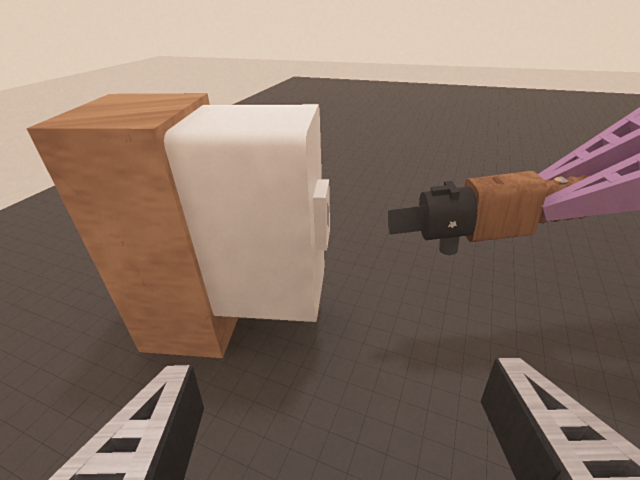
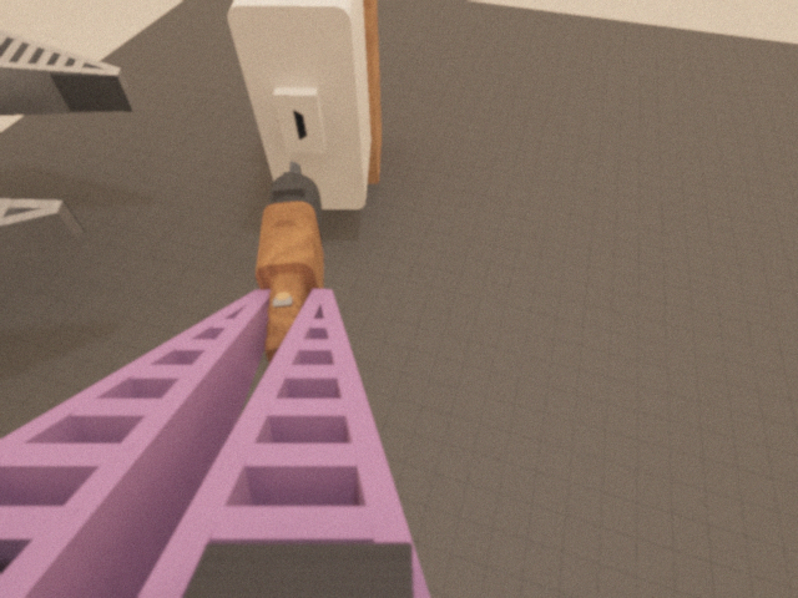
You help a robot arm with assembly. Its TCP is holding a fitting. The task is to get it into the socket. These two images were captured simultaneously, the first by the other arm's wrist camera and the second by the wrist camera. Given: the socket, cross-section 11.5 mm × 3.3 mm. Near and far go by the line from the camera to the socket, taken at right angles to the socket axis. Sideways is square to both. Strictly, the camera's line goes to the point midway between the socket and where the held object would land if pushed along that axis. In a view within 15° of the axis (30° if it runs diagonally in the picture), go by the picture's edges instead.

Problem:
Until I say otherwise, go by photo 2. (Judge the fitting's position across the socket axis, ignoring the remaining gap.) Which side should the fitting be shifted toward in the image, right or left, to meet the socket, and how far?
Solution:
Left, 2.8 mm
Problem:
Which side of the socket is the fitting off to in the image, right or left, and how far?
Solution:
Right, 2.8 mm
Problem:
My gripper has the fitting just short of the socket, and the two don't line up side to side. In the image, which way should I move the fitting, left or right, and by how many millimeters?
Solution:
Left, 2.8 mm
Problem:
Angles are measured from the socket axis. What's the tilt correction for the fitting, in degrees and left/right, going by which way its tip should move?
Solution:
5° right
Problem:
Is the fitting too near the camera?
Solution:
No
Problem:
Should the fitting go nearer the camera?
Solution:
Yes
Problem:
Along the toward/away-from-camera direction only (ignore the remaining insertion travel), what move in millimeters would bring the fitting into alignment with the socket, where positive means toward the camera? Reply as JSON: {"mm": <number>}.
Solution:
{"mm": 1.9}
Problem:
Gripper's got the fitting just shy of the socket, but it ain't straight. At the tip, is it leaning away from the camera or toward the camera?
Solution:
Away
